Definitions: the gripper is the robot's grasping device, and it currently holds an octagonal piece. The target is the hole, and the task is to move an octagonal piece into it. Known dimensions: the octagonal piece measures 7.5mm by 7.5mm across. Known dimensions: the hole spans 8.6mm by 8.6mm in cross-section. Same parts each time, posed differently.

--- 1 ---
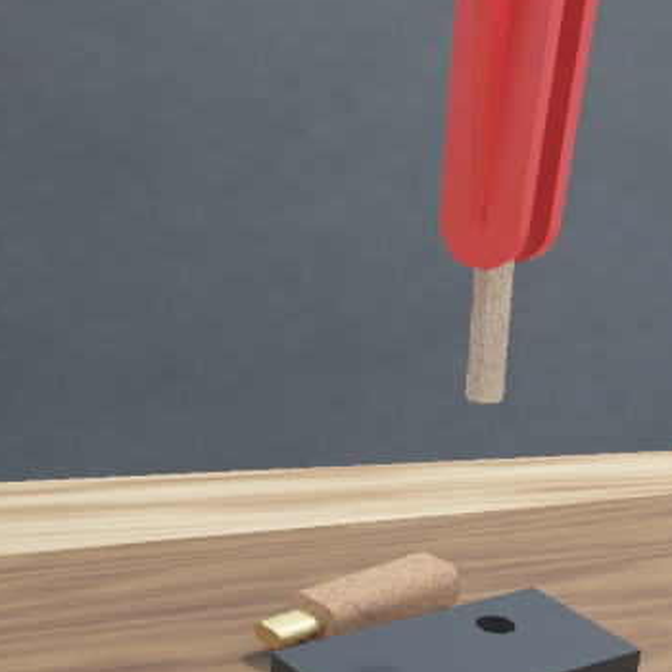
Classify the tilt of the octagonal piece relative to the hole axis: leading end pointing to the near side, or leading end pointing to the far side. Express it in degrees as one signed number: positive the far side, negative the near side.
-1
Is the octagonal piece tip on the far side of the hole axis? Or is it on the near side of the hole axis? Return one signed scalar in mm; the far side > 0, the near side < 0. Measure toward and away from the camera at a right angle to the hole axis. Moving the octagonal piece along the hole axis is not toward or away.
7.1
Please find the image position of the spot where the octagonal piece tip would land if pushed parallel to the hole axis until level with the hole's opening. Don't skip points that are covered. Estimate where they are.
(459, 606)

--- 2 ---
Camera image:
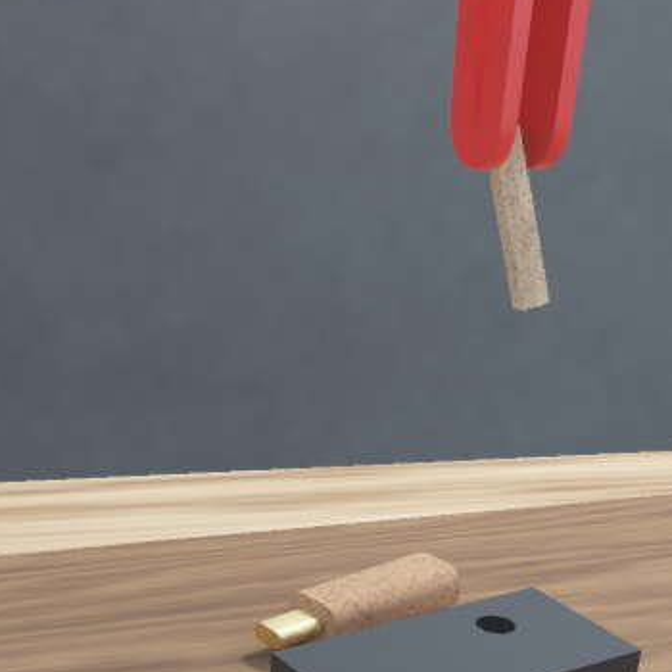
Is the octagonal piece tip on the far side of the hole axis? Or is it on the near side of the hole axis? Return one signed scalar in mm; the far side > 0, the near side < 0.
10.5
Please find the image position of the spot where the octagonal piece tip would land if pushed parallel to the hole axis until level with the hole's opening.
(492, 603)

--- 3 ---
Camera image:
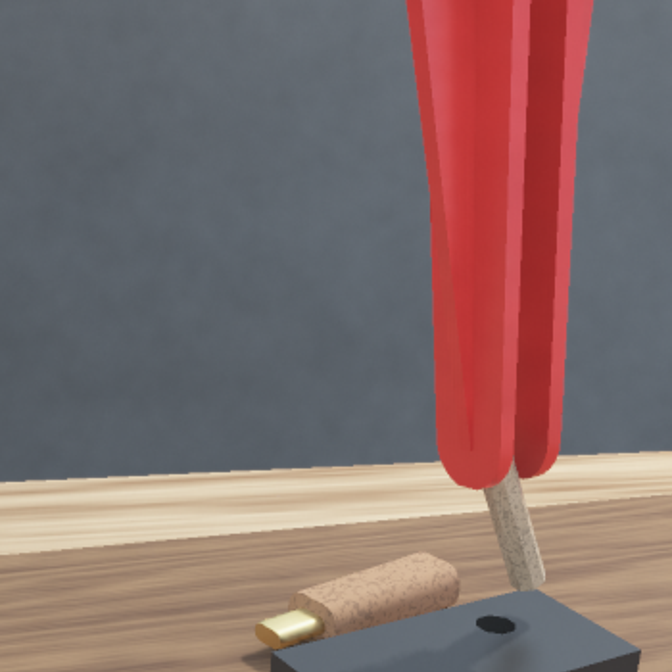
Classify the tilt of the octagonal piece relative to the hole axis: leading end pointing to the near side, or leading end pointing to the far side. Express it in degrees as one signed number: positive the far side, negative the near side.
20
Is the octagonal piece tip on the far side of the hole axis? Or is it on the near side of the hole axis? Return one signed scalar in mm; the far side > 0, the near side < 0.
8.1
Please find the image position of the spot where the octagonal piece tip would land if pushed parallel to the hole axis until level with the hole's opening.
(523, 612)

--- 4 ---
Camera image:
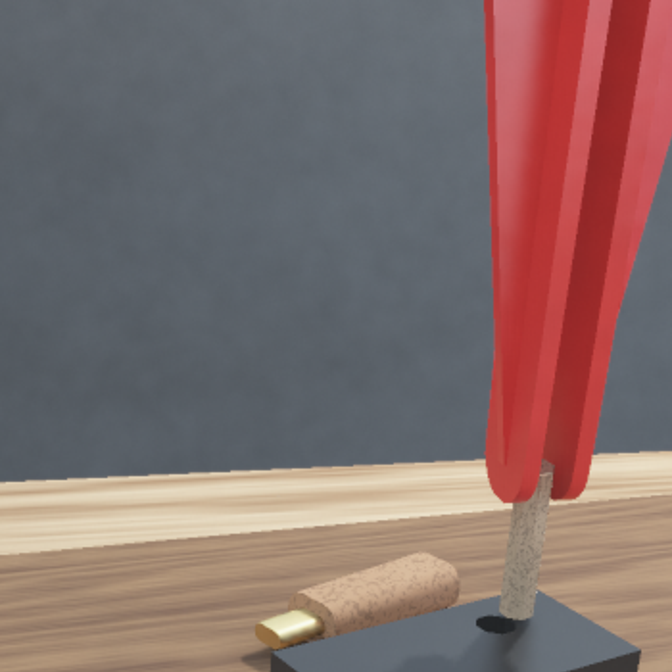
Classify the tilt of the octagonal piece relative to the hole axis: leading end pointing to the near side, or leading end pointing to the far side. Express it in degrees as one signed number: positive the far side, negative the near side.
7
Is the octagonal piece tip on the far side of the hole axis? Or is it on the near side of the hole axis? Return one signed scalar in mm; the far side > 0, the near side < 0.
5.2
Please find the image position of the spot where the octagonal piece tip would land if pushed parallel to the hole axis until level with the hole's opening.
(515, 617)

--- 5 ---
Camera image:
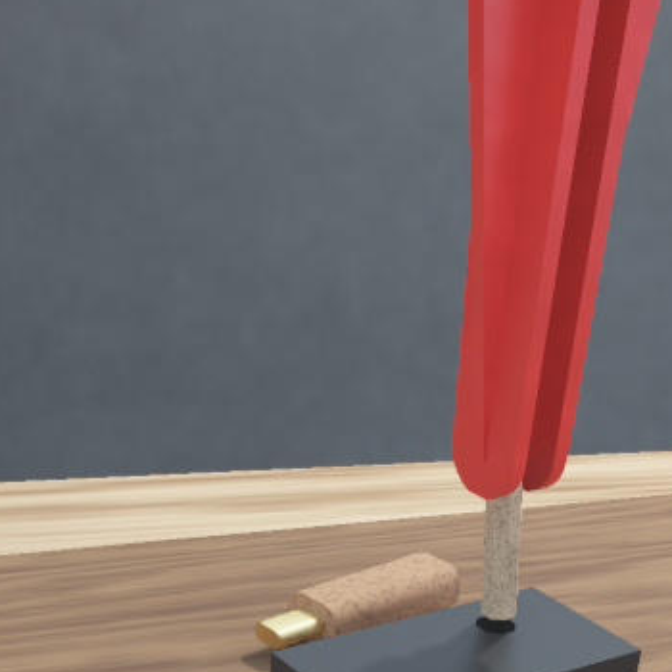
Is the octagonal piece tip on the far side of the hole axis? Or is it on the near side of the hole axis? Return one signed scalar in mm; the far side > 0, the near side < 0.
1.3
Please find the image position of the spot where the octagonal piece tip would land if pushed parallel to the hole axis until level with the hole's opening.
(497, 622)

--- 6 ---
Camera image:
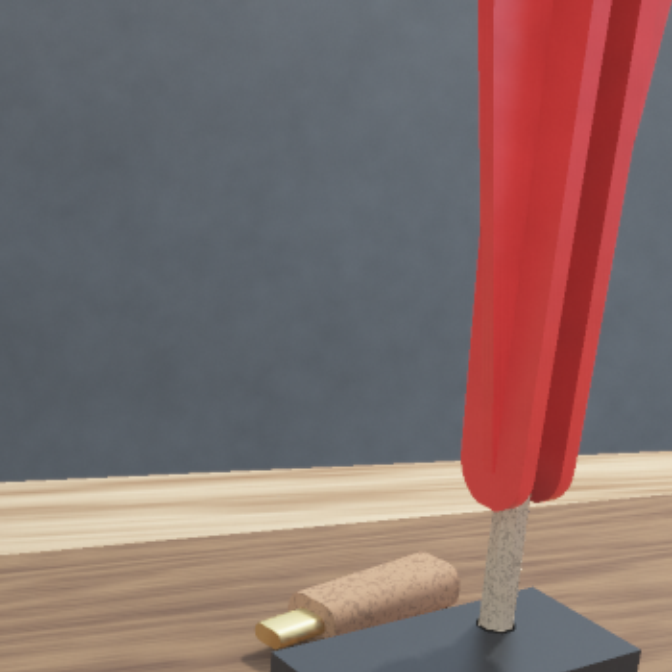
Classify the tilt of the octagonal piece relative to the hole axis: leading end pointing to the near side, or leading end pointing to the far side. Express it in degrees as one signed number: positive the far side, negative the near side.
0
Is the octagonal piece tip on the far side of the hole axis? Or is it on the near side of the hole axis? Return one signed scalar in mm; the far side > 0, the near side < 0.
0.0
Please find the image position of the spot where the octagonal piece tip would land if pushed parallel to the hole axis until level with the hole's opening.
(495, 624)
